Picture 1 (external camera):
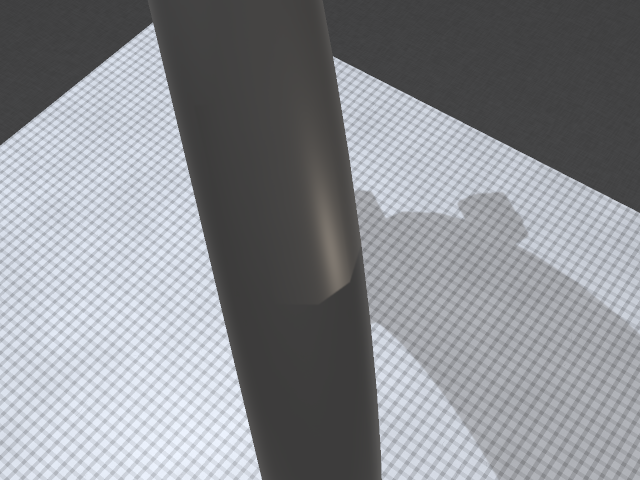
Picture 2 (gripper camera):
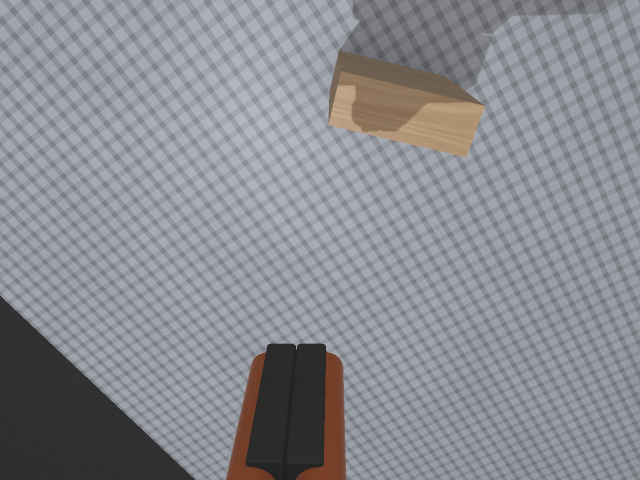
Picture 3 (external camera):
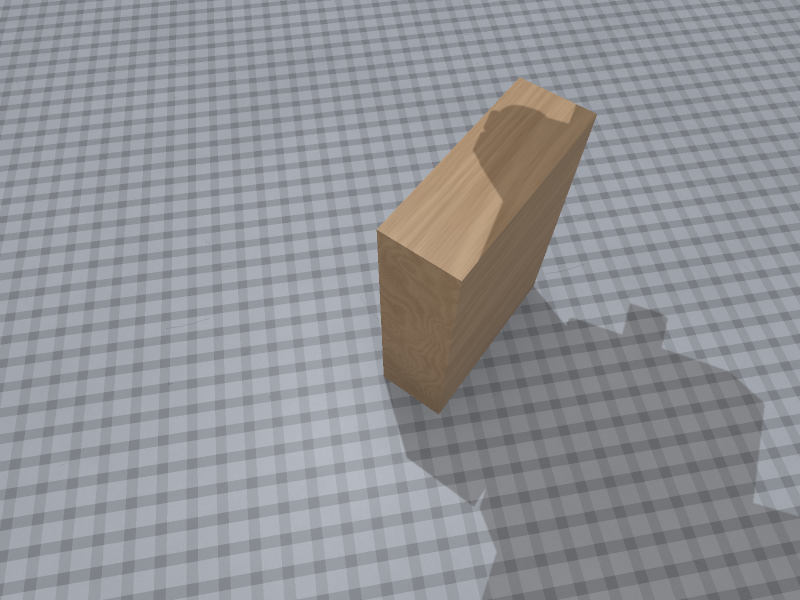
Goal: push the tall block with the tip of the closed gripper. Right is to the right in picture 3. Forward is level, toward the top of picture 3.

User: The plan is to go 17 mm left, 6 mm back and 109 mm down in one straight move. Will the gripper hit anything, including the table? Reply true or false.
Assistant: false
